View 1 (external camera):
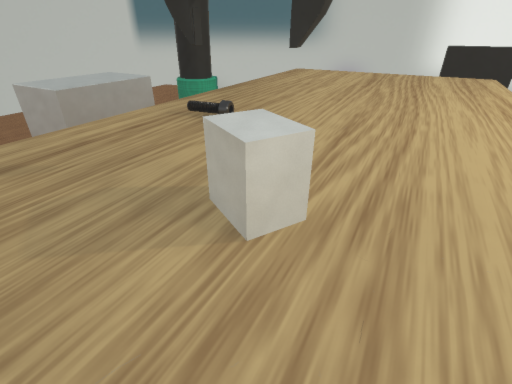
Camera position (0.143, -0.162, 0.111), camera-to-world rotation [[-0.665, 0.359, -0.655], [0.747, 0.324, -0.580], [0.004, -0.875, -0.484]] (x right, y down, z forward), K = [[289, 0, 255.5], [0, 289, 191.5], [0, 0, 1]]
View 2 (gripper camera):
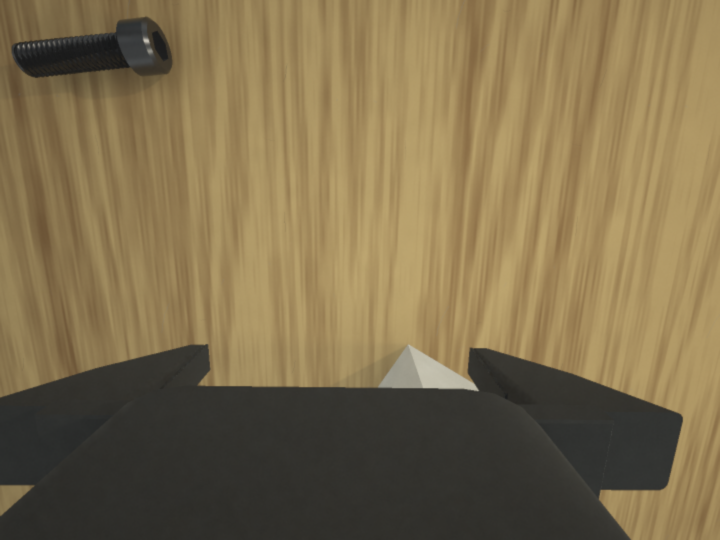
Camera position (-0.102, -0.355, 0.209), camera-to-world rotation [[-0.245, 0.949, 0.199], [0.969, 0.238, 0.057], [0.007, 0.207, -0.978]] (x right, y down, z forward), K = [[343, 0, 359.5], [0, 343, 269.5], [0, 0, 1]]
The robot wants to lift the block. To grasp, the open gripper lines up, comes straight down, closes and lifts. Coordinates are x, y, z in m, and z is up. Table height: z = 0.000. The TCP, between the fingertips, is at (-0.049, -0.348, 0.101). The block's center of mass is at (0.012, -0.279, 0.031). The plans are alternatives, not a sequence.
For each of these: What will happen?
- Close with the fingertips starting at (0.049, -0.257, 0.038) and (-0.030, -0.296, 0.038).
It's held firmly, and lifts cleanly.
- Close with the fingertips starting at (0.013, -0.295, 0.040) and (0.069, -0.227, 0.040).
A finger hits the block on the way in.
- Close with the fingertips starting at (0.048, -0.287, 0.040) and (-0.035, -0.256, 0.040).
It's held firmly, and lifts cleanly.
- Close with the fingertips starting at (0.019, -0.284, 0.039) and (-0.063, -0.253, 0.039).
A finger hits the block on the way in.
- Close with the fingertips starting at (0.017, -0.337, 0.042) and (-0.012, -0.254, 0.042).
It slips out as the fingers close.
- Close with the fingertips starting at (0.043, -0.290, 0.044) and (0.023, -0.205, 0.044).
It slips out as the fingers close.
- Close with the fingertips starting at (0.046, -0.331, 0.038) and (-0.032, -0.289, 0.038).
It slips out as the fingers close.
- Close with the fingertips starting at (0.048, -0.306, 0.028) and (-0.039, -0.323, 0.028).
A finger catches its edge, and pushes it aside.
